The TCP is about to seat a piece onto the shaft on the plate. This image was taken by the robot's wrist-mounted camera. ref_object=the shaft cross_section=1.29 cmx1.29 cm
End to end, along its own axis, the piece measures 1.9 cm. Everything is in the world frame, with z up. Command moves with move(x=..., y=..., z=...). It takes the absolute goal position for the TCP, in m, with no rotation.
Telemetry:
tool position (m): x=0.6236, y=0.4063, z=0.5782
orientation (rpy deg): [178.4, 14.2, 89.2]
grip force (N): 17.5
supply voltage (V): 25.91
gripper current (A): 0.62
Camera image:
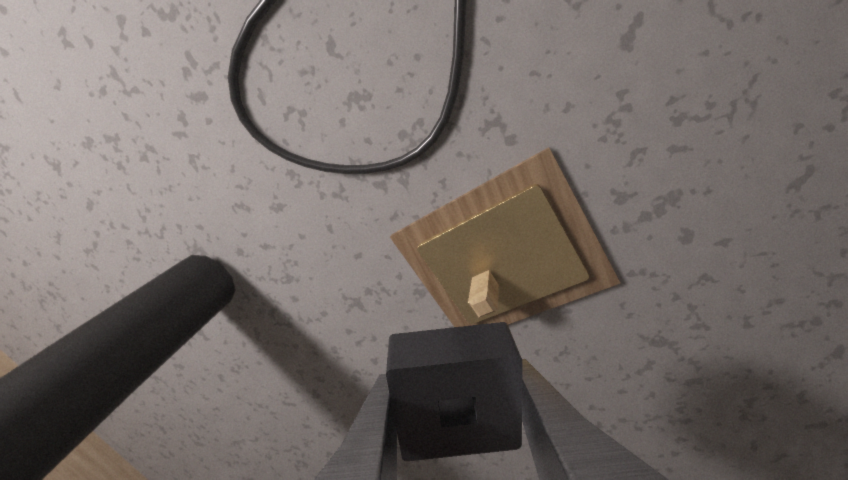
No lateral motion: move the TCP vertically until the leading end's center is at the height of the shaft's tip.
move(x=0.6236, y=0.4063, z=0.5102)
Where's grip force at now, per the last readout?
17.5 N
